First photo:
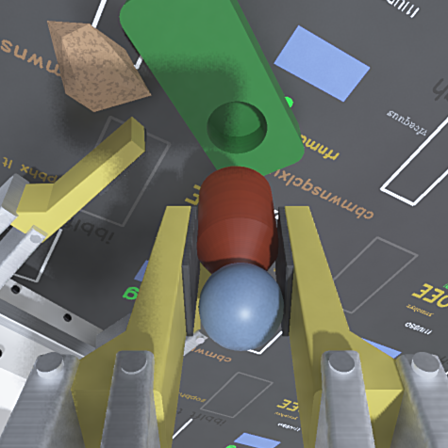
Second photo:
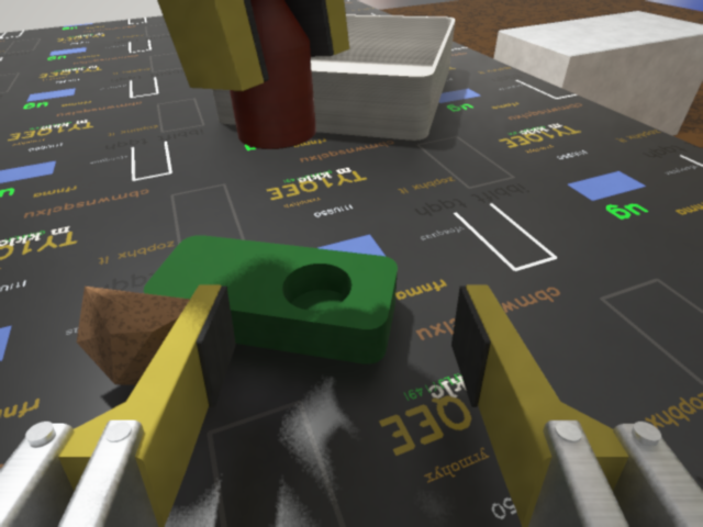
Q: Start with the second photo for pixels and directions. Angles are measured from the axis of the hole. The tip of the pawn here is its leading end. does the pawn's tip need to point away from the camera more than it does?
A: yes

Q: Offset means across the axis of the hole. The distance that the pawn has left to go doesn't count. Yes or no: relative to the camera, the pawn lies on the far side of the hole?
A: Yes

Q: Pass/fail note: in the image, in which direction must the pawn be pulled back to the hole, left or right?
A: Right

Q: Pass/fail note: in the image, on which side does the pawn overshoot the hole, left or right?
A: Left

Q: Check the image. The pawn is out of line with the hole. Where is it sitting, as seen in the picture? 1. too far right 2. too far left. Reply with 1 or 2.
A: 2
